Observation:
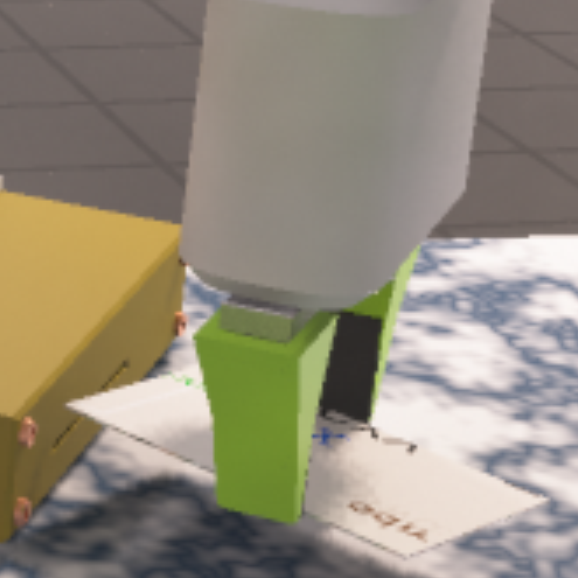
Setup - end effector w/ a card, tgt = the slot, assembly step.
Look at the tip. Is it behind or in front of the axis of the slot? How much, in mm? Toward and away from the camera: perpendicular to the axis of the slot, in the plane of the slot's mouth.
Can't tell exactly from this view: somewhere between 11 mm in front and 2 mm behind. A closer look or another angle would help.

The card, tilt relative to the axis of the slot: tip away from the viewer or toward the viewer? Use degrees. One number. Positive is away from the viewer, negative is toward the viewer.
+19

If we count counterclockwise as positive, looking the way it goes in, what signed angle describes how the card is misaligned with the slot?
-5°

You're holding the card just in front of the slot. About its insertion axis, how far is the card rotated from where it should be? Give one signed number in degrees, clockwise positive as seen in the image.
+5°
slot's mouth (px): (91, 404)
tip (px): (139, 383)
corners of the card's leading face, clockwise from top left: (67, 402), (207, 362), (207, 366), (67, 406)
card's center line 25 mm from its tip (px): (231, 422)
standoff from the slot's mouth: 11 mm
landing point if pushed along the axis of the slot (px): (93, 373)
